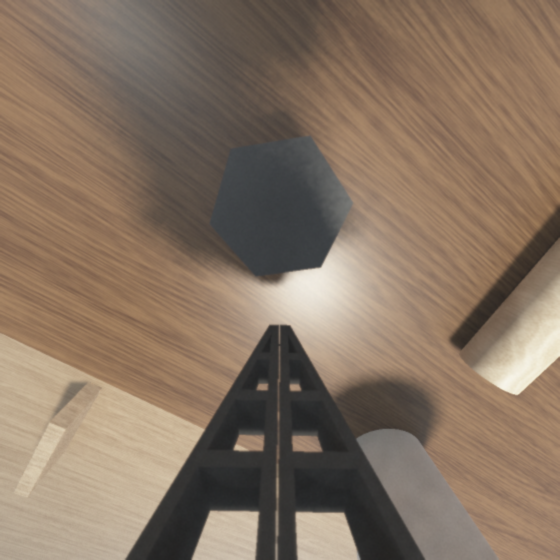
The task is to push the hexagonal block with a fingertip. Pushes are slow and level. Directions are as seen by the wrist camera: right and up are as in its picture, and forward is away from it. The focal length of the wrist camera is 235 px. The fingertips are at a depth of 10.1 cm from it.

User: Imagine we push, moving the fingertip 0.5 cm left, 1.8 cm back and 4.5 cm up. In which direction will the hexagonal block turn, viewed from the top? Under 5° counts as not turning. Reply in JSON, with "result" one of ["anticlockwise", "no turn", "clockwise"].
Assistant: {"result": "clockwise"}
